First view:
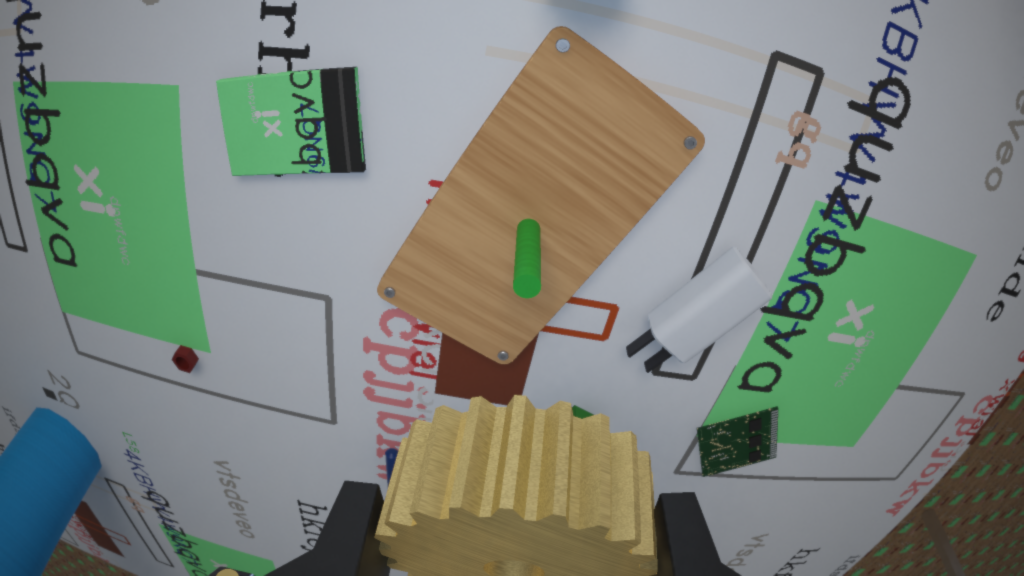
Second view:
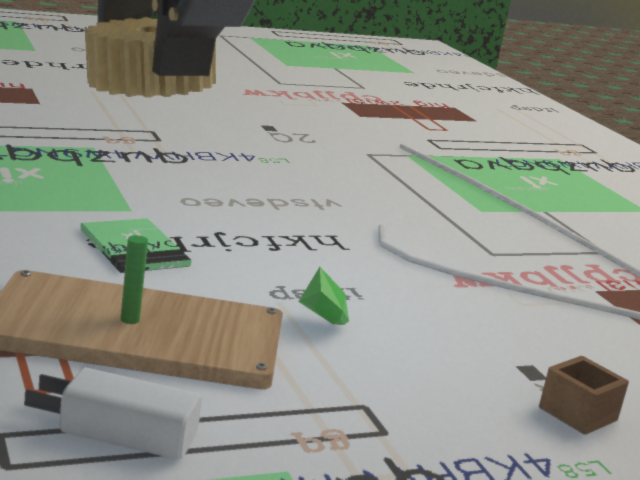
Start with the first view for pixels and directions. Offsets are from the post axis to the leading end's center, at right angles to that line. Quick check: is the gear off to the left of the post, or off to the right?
It's off to the right.

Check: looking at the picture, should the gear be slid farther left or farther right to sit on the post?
Farther left

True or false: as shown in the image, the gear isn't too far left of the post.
True

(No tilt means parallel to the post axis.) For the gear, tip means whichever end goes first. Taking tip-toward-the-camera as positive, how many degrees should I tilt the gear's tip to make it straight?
-6 degrees

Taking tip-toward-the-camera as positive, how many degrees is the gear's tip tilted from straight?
6 degrees

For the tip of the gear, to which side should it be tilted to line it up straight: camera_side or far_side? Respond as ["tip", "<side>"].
["tip", "far_side"]

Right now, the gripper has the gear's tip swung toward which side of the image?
Right

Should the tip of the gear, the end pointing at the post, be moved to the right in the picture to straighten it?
No

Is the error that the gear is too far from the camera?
Yes

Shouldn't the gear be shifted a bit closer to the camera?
Yes
